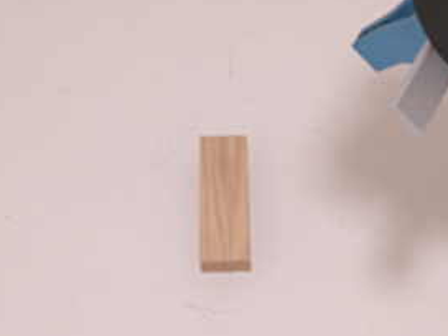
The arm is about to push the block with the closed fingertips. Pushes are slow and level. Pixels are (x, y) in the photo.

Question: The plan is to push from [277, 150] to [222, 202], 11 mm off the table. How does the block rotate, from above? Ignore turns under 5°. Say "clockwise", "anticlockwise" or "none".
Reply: anticlockwise
